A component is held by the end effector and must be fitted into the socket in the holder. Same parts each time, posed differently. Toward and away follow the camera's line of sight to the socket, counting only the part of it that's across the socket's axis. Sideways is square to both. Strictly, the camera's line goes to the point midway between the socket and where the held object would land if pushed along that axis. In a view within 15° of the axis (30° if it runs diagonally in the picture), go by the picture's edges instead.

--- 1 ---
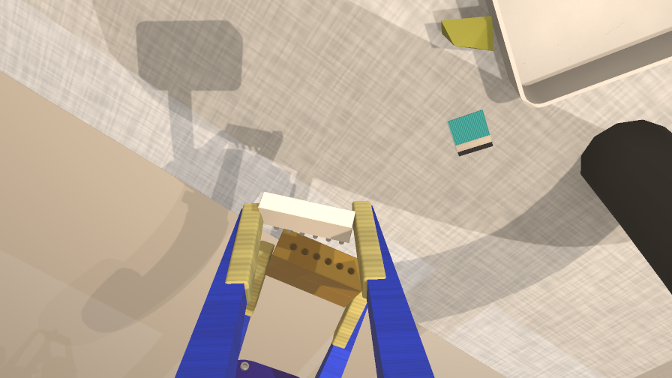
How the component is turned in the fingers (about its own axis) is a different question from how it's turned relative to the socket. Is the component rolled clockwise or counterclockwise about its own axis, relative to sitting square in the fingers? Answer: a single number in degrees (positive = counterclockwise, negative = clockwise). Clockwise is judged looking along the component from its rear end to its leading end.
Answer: -15.0
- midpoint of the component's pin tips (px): (308, 234)
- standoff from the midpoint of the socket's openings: 13.1 mm

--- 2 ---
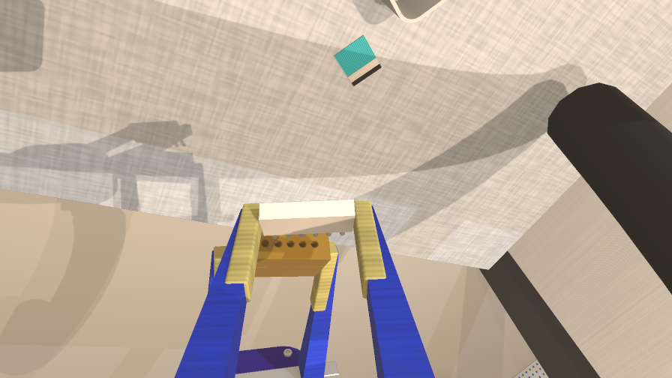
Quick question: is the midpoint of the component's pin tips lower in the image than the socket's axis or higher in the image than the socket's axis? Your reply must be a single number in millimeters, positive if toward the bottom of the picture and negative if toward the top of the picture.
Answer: 1.1
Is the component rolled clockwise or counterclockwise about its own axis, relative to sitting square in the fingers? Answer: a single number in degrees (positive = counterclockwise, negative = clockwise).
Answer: 1.1
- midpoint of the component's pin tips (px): (308, 234)
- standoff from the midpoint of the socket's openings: 13.9 mm

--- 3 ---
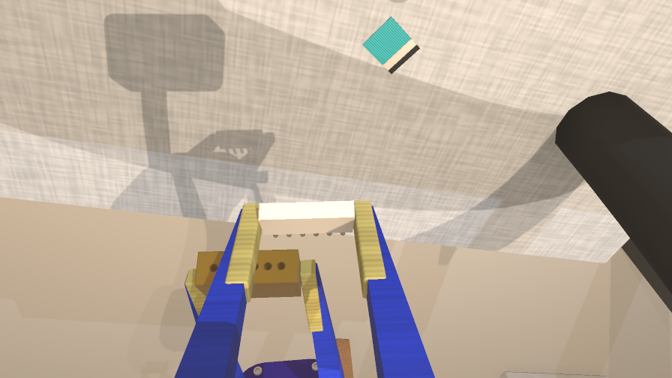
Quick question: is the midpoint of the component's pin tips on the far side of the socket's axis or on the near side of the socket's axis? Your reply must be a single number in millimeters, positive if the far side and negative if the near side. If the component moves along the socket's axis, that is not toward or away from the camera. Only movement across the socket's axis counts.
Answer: 3.1
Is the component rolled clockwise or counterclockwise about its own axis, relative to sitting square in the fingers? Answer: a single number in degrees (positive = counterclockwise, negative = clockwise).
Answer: 0.0
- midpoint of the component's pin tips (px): (309, 234)
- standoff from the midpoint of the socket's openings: 6.2 mm

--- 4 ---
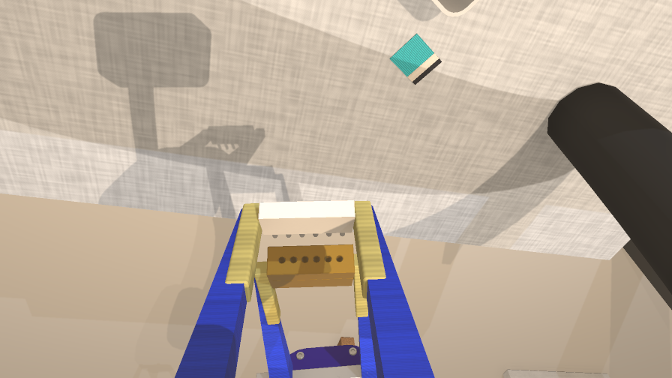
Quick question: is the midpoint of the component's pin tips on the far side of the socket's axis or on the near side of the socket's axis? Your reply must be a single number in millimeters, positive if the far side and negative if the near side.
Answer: 0.0
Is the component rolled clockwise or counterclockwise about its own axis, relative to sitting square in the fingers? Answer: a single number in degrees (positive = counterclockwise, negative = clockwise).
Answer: 0.0
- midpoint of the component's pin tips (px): (308, 234)
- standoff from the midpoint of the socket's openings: 29.9 mm

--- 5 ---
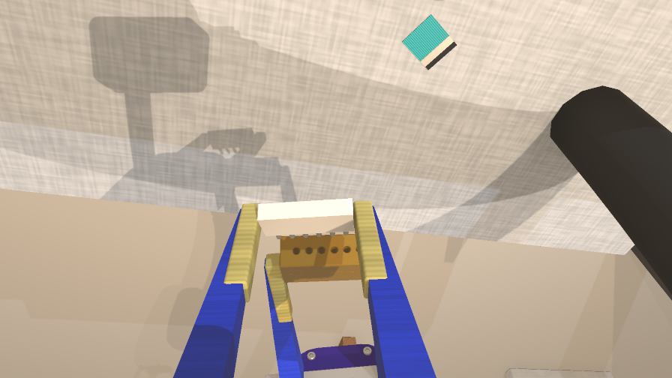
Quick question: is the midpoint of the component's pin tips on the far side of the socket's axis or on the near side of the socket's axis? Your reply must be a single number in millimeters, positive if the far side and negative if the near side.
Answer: 1.9
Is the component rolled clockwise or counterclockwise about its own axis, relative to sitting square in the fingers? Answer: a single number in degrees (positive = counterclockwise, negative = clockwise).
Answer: 0.0
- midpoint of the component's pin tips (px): (312, 234)
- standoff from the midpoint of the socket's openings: 11.8 mm

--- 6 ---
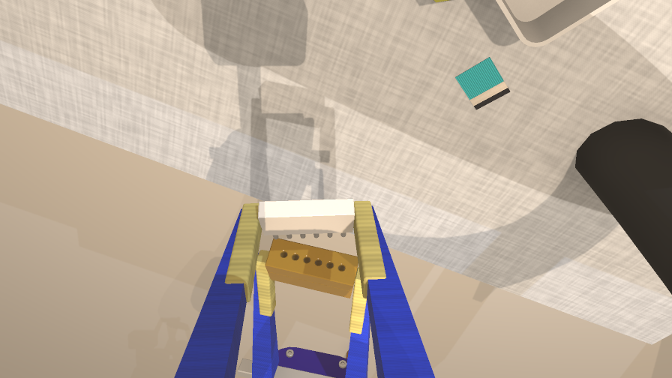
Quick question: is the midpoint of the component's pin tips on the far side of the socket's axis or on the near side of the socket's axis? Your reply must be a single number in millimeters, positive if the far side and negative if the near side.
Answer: 2.2
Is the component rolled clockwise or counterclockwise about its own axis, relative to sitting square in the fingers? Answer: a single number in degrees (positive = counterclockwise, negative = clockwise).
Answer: 0.0
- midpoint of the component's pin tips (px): (309, 235)
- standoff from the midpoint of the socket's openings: 24.1 mm

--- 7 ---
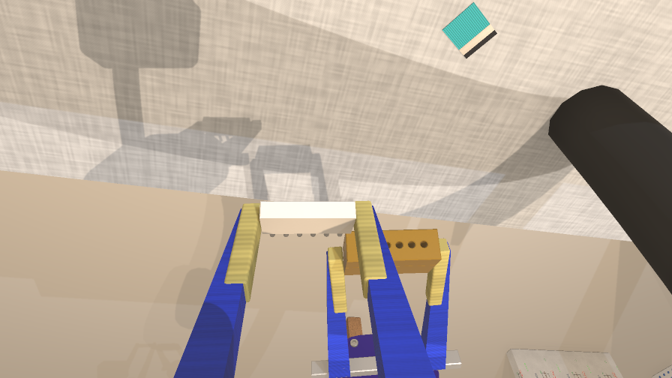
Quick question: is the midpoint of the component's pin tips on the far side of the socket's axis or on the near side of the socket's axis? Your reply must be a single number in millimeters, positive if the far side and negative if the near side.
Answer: -7.5
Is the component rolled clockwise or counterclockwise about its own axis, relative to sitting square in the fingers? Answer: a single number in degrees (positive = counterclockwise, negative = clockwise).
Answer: 0.1
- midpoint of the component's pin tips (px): (306, 234)
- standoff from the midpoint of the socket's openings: 12.5 mm

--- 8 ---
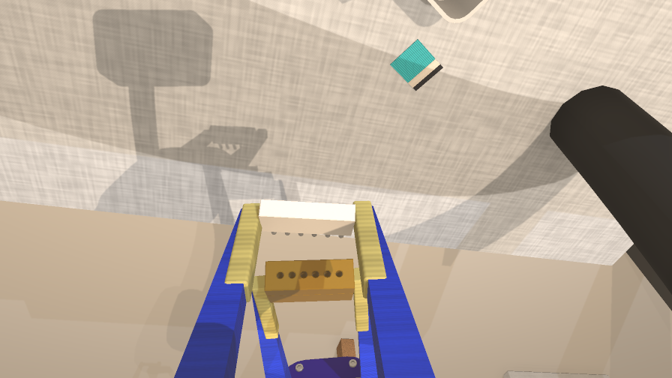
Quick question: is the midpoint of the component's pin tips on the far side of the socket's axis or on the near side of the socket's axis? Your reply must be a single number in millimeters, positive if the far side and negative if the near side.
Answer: 7.5
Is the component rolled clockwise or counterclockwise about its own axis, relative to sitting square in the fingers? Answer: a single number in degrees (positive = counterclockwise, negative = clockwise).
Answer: -4.1
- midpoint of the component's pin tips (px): (307, 234)
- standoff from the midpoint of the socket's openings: 28.4 mm
